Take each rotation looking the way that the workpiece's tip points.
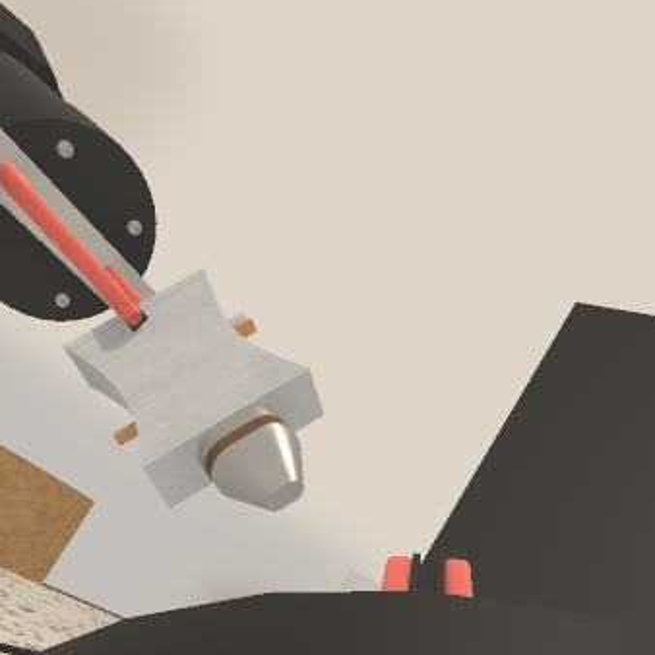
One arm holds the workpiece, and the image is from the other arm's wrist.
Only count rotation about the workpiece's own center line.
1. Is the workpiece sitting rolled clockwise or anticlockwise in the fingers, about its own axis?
anticlockwise

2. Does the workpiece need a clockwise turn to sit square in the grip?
yes
